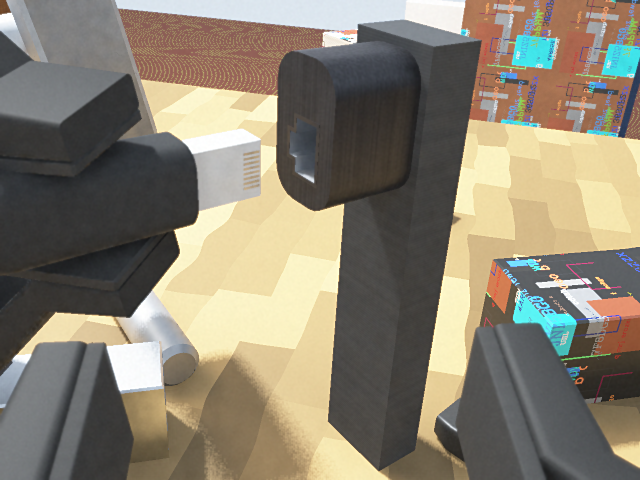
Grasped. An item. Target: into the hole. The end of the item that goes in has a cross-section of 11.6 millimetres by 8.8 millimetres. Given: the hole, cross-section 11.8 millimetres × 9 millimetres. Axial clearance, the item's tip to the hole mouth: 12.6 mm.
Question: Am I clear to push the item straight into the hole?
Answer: Yes. It's lined up and straight, so guide it straight in.
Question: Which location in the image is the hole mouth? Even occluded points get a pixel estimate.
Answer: (305, 150)
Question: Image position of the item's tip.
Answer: (252, 162)
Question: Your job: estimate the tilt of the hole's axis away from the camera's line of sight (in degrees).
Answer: 56.2
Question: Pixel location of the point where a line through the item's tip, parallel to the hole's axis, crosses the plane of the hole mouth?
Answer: (305, 150)
